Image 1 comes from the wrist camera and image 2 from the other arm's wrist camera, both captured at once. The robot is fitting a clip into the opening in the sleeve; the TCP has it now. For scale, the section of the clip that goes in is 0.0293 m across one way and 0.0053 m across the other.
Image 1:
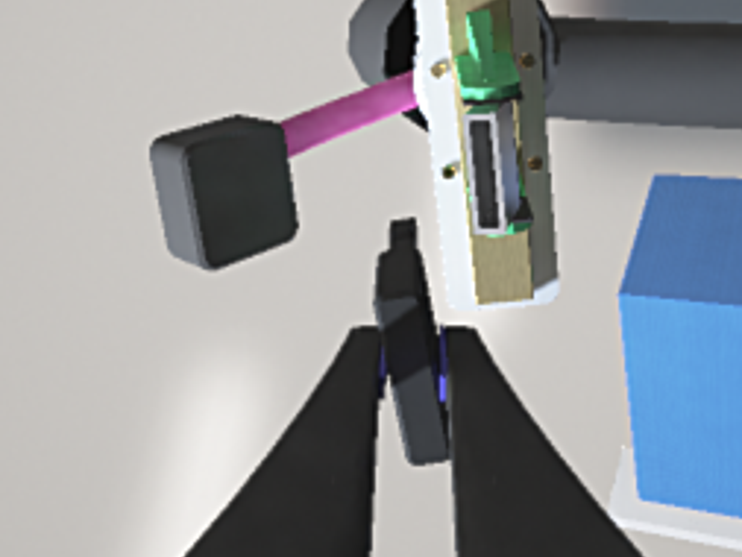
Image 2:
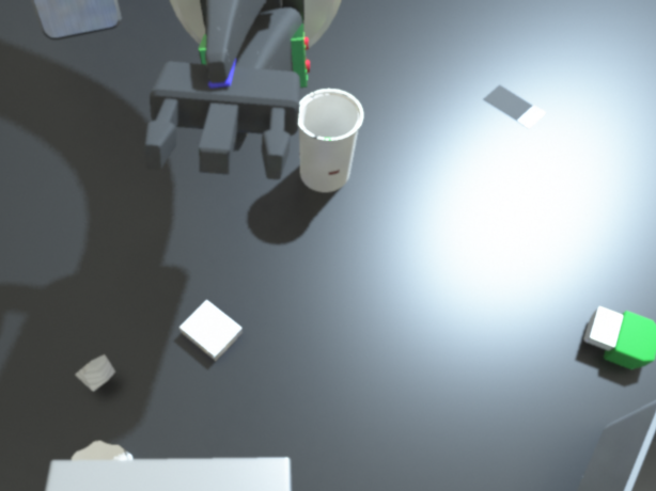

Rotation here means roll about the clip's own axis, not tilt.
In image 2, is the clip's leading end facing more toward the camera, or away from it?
toward
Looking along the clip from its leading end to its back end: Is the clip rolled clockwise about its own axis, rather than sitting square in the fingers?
yes
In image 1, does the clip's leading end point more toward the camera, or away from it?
away
